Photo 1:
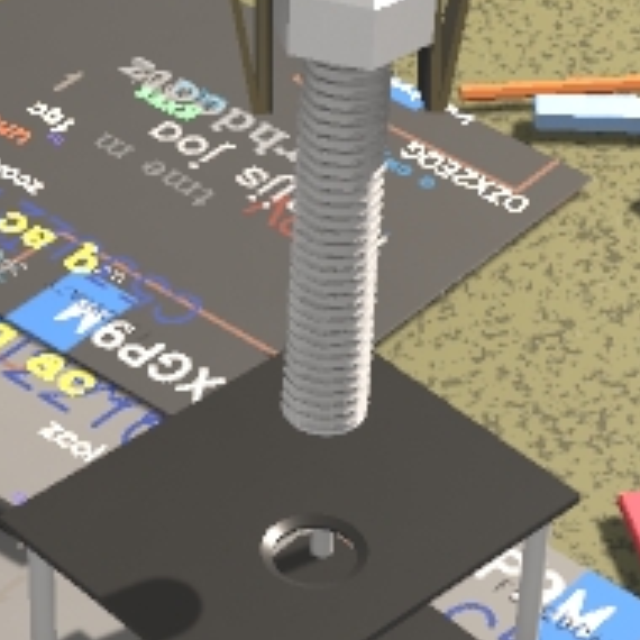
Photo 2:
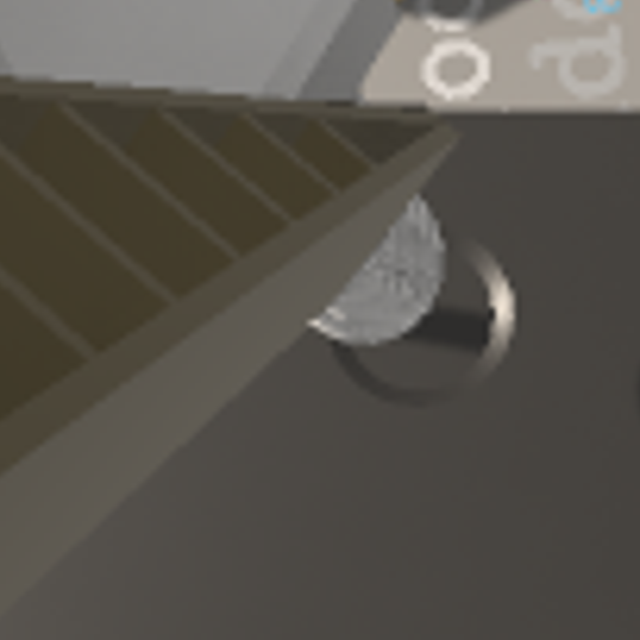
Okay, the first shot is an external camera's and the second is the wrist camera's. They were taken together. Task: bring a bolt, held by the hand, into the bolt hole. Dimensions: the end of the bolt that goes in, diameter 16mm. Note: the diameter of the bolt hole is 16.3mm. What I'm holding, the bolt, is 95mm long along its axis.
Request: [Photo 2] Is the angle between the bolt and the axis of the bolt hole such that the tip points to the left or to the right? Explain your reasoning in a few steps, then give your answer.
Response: Tip at (364, 265)
50 mm back along its center line: (273, 137)
If it were straight, that would be at (308, 119)
The difference has a component of 35.3 px to the left
At about 12.59 px/mm, that's 35.3 / 12.59 = 2.8 mm
Its top leans asin(2.8 / 50) = 3° that way, so its tip points to the right
=> Right
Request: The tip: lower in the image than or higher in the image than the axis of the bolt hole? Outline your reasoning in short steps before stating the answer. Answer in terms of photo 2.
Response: Tip at (364, 265), bolt hole at (419, 314)
Gap along the axis ≈ 31.8 mm
Pushed straight in, it lands at (390, 333)
Its miss has a component of 18.0 px toward the bottom of the picture
Scale that way ≈ 9.05 px/mm
Offset = 18.0 / 9.05 = 2.0 mm
=> Lower
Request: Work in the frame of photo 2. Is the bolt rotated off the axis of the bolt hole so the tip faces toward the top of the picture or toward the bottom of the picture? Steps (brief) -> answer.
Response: Tip at (364, 265)
50 mm back along its center line: (273, 137)
If it were straight, that would be at (308, 119)
The difference has a component of 16.8 px toward the bottom of the picture
At about 12.17 px/mm, that's 16.8 / 12.17 = 1.4 mm
Its top leans asin(1.4 / 50) = 2° that way, so its tip points toward the top of the picture
=> Up
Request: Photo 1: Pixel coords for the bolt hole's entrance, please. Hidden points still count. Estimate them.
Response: (314, 550)
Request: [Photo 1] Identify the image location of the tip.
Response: (324, 411)
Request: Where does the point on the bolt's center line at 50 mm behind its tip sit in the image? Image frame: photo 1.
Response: (339, 183)
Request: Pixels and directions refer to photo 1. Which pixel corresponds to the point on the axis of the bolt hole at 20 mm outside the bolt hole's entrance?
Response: (318, 472)
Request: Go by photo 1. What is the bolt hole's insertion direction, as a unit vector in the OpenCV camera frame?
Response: [-0.06, 0.77, 0.63]
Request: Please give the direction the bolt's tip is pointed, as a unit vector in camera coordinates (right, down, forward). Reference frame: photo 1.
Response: [-0.08, 0.81, 0.59]
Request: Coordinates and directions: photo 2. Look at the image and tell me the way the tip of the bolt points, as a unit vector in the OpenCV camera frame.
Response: [0.12, 0.22, 0.97]
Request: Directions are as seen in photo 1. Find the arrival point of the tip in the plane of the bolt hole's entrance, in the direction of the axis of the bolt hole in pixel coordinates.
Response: (318, 537)
